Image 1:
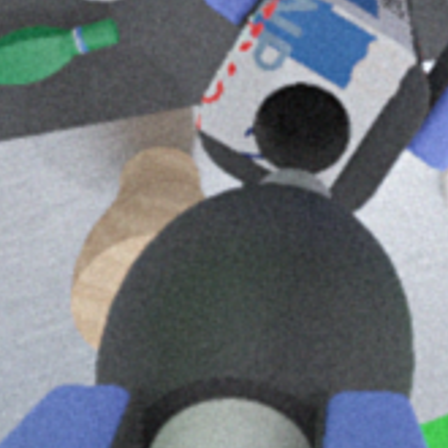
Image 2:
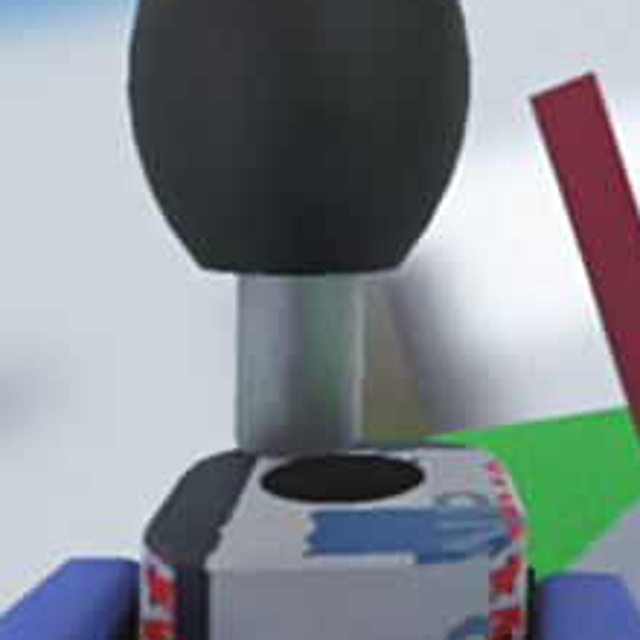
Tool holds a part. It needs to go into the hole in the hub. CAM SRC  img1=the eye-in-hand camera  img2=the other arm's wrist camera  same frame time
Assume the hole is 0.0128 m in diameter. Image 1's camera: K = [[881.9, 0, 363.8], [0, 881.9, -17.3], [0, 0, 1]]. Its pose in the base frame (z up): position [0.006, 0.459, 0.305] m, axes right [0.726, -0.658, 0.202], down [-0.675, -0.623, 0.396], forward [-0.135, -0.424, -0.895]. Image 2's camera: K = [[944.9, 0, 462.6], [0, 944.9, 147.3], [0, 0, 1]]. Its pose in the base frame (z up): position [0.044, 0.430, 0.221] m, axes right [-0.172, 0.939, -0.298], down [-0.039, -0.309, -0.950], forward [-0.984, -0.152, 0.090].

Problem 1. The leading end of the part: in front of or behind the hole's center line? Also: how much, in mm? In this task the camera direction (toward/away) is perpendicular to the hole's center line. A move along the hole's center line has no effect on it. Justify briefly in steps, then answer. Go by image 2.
Image 2: tip at (297, 441), hole at (343, 476)
Image 1: tip at (292, 206), hole at (302, 129)
Let g be the gap along the axis, d the offset away from image 2's camera, and s the offset to the right in image 2
s ≈ -3.8 mm
In image 2 it looks 3.1 mm out along the axis: 0.96 g + 0.29 d + 0.01 s = 3.1
In image 1 it looks 10.3 mm out along the axis: 0.35 g + 0.9 d - 0.25 s = 10.3
Solving: g = 0.1 mm, d = 10.3 mm
Final answer: Behind, 10.3 mm

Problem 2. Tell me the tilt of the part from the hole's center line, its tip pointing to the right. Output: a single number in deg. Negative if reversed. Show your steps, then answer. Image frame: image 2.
Tip at (297, 441)
30 mm back along its center line: (303, 109)
If it were straight, that would be at (300, 109)
The difference has a component of 3.0 px to the right
At about 11.1 px/mm, that's 3.0 / 11.1 = 0.3 mm
Its back end leans asin(0.3 / 30) = 1° that way, so its tip points to the left
Final answer: -1

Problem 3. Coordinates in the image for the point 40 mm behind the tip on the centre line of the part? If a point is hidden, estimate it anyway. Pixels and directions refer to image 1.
(249, 397)

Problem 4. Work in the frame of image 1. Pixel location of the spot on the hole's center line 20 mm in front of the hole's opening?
(288, 192)

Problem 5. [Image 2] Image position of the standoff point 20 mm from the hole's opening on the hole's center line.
(345, 225)

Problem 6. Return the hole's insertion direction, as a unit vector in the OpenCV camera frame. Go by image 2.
[0.00, 1.00, -0.04]

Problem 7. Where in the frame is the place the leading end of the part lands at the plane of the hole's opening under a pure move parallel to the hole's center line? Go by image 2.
(297, 443)

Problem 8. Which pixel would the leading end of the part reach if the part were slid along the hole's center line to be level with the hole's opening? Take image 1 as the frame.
(292, 205)
